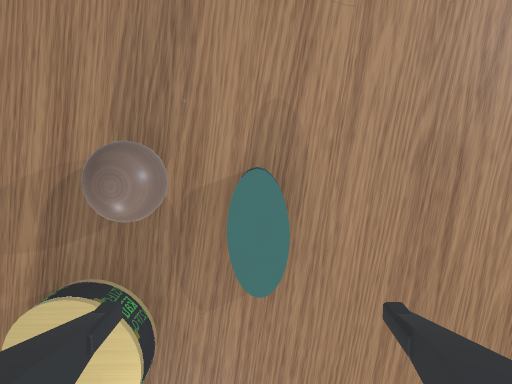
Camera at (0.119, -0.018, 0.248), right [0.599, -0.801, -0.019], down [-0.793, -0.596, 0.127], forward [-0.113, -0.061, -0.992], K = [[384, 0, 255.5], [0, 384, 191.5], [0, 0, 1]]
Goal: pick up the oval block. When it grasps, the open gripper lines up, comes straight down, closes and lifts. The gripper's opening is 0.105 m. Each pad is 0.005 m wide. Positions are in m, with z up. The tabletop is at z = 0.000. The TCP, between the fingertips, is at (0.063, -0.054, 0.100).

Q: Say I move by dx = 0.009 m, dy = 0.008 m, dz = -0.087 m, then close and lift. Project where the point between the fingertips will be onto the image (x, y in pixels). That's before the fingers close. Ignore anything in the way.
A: (254, 231)

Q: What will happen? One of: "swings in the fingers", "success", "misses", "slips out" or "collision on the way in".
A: success
